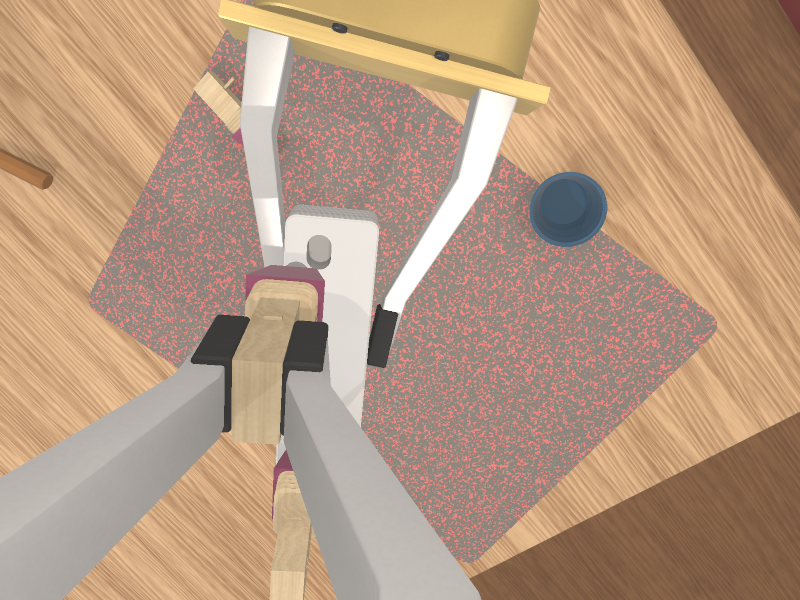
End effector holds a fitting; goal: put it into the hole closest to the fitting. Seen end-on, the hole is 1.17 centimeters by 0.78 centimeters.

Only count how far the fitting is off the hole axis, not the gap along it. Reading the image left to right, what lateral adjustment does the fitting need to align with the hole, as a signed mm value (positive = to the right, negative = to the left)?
+4.4 mm

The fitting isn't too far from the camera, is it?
Yes, it is.

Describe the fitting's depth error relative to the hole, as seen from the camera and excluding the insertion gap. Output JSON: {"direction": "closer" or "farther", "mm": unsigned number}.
{"direction": "farther", "mm": 3.8}
